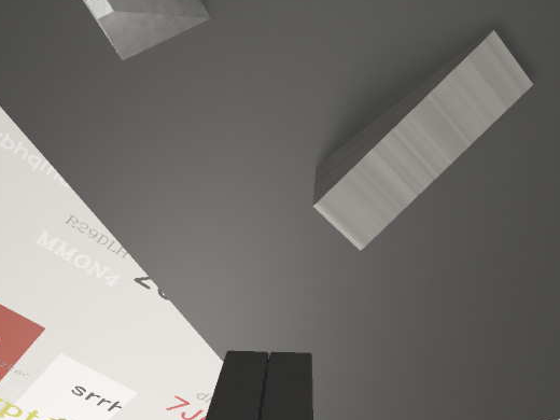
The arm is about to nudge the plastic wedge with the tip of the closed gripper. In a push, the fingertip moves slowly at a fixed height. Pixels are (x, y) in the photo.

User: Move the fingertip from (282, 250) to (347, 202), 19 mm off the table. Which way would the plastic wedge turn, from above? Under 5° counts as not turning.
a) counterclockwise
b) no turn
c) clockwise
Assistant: b
